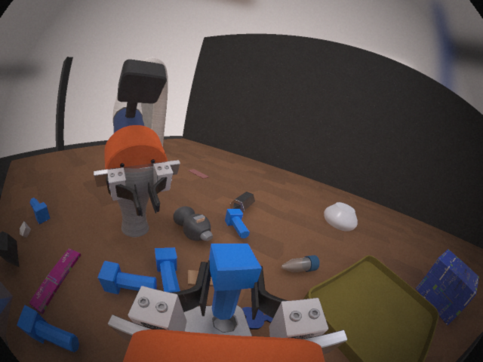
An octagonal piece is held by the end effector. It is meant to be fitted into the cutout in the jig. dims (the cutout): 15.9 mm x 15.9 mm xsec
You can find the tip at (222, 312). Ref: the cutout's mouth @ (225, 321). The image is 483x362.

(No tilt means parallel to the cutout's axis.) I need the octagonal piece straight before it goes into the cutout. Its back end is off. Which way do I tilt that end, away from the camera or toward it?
Toward the camera.
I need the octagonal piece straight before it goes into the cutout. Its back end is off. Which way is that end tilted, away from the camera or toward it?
Away from the camera.
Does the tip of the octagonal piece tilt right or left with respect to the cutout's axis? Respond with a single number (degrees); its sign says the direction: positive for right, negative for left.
+3
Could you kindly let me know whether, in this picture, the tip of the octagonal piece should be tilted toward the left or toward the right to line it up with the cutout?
The tip should be tilted toward the left.
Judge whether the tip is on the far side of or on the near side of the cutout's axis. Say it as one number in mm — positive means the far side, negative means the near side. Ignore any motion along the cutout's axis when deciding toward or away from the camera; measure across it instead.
+0.8
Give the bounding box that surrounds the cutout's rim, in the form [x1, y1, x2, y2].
[213, 312, 237, 331]
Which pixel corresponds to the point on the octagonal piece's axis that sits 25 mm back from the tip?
(227, 288)
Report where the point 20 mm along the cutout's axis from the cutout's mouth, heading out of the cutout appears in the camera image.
(230, 309)
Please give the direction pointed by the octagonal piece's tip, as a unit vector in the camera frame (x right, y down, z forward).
[-0.18, 0.96, 0.21]
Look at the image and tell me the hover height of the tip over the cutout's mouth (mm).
11.7
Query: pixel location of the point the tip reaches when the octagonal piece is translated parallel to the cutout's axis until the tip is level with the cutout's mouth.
(220, 318)
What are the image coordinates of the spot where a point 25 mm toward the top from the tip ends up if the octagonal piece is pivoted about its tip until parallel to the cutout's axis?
(229, 292)
